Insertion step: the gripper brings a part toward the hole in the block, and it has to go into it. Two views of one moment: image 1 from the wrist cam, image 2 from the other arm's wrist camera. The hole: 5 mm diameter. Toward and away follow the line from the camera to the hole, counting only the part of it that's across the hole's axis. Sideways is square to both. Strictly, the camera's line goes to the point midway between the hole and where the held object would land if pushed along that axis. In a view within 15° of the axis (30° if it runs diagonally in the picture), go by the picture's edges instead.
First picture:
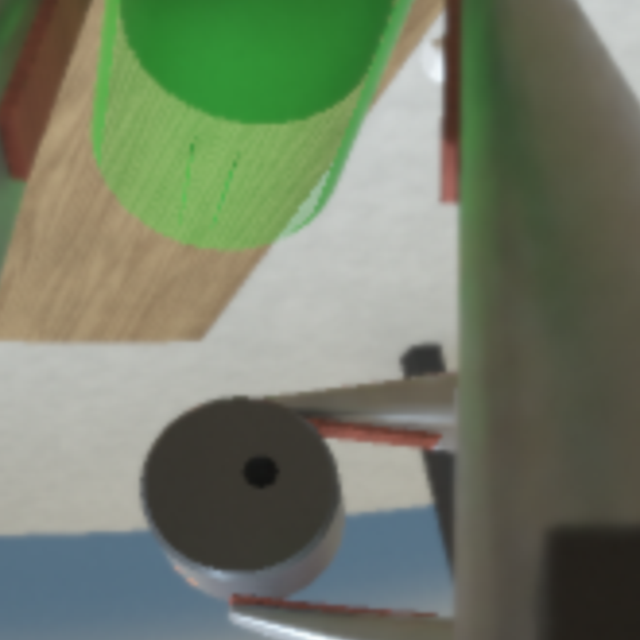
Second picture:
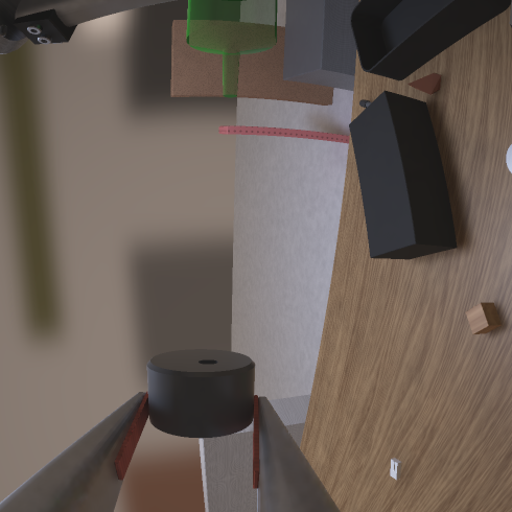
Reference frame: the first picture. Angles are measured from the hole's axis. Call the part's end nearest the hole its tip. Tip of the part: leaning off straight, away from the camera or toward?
Away

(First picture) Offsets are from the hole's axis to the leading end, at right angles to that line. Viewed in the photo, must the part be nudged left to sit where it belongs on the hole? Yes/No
Yes

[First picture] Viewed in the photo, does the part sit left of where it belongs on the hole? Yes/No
No

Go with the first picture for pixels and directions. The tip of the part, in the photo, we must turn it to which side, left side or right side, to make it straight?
right

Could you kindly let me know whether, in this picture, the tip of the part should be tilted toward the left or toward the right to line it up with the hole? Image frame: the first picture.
The tip should be tilted toward the right.

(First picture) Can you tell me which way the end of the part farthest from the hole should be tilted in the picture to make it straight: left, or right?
Left

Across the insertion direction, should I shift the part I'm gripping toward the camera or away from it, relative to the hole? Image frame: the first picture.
I should shift it toward the camera.

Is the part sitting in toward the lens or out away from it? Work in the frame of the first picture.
out

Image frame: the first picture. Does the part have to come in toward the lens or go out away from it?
in
